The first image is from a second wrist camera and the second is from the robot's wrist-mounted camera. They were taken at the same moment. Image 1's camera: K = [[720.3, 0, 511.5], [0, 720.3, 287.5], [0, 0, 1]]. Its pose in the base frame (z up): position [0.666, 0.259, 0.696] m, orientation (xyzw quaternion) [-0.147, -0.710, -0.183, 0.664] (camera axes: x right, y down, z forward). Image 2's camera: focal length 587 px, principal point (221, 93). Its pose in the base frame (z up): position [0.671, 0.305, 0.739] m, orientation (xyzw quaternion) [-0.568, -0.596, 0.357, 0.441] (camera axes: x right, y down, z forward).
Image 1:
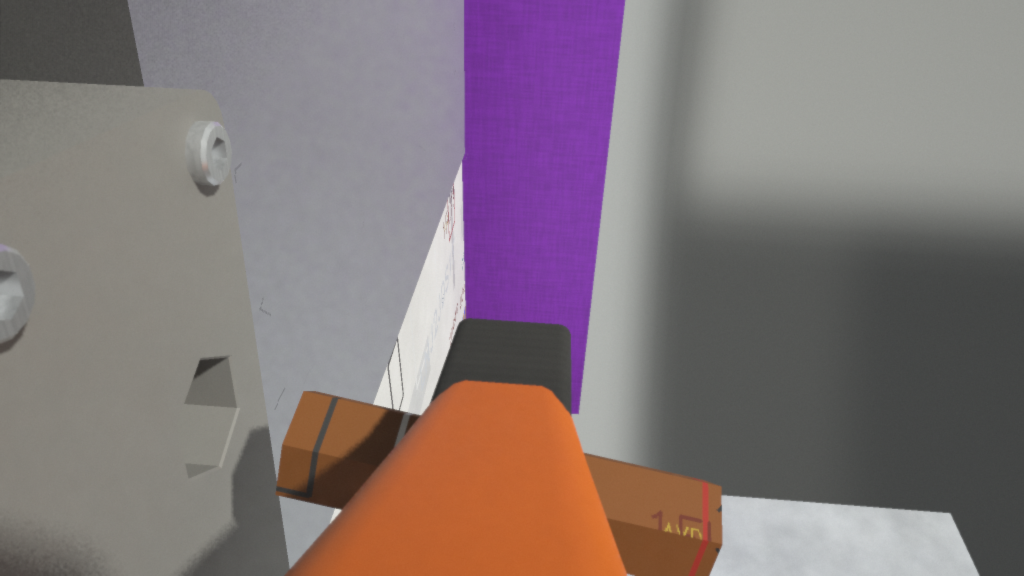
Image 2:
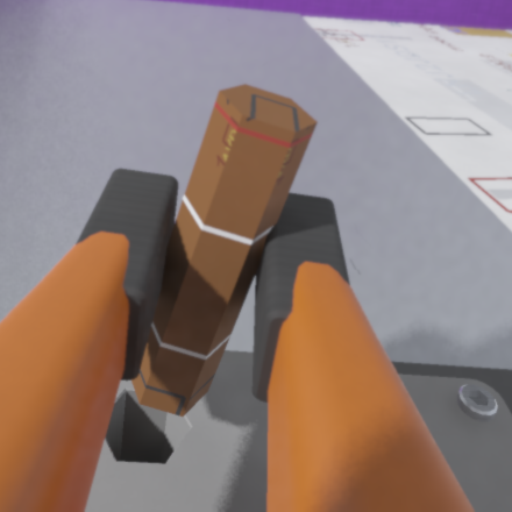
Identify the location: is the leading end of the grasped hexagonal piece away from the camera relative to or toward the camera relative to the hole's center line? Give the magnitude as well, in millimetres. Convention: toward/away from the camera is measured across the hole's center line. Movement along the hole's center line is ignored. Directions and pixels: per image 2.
Away, 0.2 mm
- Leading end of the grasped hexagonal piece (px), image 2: (167, 379)
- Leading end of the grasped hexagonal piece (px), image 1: (296, 440)
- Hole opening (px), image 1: (211, 415)
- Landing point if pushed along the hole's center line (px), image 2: (162, 423)
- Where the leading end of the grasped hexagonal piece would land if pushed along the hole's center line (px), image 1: (215, 434)
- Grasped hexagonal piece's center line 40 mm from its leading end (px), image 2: (259, 131)
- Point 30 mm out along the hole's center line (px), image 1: (504, 437)
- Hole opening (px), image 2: (144, 423)
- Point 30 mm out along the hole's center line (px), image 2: (162, 251)
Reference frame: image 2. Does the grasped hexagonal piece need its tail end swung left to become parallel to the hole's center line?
Yes
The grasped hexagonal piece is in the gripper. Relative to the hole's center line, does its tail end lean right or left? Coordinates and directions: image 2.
Right
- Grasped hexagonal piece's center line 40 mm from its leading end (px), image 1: (672, 525)
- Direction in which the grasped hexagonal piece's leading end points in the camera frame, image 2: [-0.30, 0.89, 0.34]
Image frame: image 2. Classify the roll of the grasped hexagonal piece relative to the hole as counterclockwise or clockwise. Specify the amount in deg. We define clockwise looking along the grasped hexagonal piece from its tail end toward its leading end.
Clockwise, 6 degrees
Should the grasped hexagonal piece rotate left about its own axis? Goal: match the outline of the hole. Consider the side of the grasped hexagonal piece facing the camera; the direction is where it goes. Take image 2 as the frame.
No
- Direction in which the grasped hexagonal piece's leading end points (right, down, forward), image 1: [-0.97, -0.23, -0.03]
